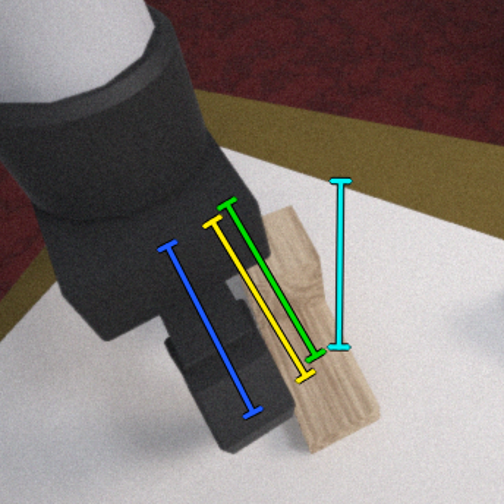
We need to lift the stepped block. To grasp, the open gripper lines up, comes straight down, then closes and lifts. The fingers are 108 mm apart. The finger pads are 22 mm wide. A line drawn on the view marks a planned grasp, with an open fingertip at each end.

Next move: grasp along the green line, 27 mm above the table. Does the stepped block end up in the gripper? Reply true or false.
true
